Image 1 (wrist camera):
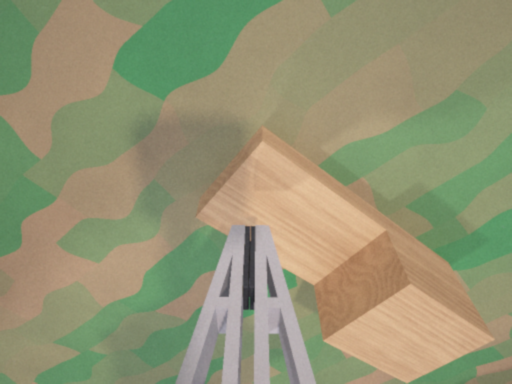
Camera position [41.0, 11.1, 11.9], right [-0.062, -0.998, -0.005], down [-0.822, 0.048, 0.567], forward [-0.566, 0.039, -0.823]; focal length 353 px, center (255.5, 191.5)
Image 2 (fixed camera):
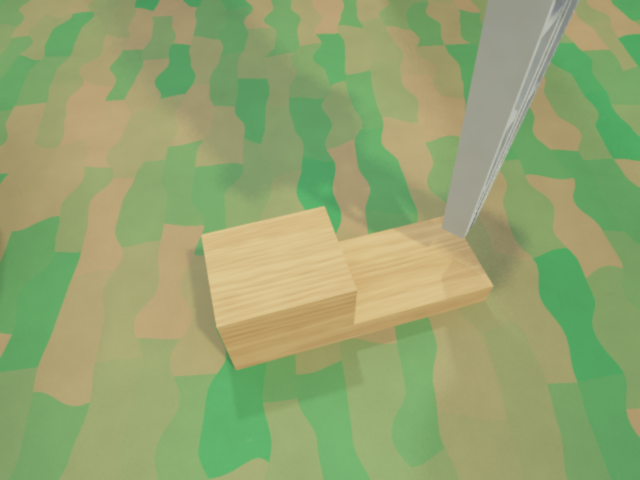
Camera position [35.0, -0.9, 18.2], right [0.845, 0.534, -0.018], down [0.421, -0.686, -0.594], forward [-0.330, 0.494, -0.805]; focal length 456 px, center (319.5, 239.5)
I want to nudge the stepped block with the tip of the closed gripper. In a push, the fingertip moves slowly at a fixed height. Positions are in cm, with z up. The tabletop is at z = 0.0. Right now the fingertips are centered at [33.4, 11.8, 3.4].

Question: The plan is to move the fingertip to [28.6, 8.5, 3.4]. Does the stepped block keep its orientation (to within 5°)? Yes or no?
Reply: No
